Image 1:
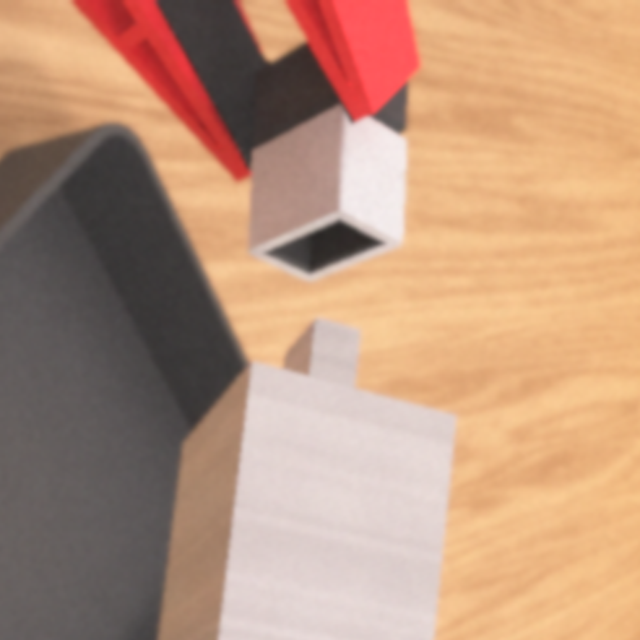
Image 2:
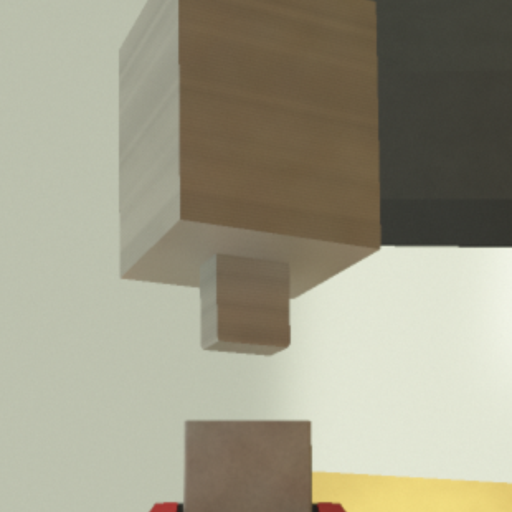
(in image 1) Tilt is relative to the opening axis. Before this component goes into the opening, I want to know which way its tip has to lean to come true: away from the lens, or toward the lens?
Toward the lens

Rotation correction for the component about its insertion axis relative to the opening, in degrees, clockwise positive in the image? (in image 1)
+24

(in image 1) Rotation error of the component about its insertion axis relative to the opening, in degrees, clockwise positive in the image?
-24

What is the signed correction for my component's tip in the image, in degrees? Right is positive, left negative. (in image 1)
-4°
